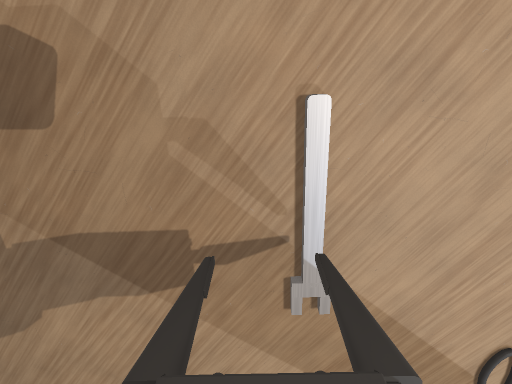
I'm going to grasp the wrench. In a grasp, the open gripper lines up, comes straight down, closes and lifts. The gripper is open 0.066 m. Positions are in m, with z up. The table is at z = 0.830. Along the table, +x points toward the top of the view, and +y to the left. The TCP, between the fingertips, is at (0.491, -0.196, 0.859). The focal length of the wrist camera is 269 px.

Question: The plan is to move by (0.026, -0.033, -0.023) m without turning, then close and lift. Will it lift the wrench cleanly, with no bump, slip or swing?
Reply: Yes

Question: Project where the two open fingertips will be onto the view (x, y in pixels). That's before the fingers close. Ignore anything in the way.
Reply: (264, 208) and (359, 205)

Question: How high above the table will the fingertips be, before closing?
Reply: 0.005 m

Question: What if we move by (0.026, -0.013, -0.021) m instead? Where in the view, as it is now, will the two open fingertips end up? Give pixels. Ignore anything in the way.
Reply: (235, 209) and (330, 206)

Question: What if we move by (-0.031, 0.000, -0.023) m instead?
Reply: (221, 274) and (305, 272)
